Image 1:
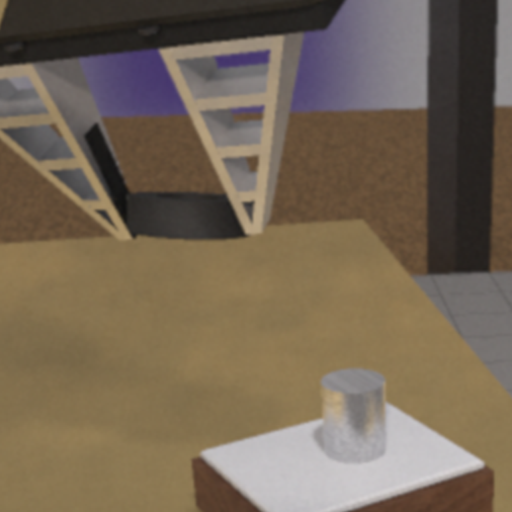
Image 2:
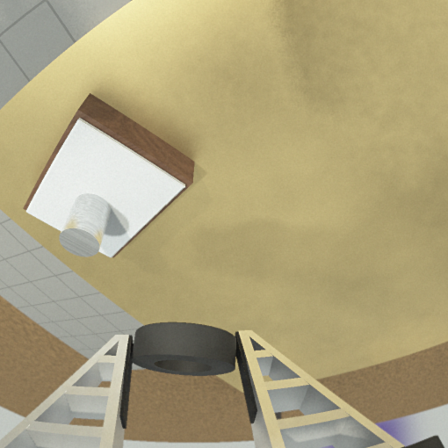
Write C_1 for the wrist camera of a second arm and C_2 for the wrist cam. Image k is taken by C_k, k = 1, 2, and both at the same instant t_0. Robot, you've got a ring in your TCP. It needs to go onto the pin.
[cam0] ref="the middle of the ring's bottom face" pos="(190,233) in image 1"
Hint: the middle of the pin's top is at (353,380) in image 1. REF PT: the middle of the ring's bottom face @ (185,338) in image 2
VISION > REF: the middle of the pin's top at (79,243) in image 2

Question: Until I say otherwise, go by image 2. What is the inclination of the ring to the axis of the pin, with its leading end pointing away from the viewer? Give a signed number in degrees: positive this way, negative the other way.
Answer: -9.6
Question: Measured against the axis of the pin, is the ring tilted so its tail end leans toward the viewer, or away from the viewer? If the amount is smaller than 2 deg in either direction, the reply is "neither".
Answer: Away
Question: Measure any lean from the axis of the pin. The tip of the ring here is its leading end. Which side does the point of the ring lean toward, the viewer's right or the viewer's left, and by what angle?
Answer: The viewer's left, 2.4°
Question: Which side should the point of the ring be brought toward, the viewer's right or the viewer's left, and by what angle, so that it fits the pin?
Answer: The viewer's right, 2.4°
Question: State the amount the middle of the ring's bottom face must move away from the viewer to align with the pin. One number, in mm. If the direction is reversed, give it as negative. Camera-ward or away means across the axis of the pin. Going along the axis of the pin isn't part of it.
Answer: 10
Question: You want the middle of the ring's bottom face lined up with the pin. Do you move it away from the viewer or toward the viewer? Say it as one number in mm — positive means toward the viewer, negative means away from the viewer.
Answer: -10
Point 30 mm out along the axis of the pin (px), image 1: (349,265)
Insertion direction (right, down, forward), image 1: [0.01, 0.89, 0.46]
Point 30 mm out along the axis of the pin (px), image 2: (55,311)
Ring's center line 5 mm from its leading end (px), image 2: (184,353)
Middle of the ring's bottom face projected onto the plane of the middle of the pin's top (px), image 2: (193,251)
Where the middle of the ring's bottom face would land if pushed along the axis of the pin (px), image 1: (202,361)
